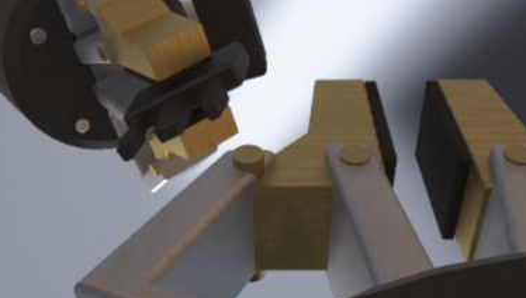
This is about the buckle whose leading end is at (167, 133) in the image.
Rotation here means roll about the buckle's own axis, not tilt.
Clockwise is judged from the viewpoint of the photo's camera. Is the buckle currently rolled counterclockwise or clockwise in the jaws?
counterclockwise
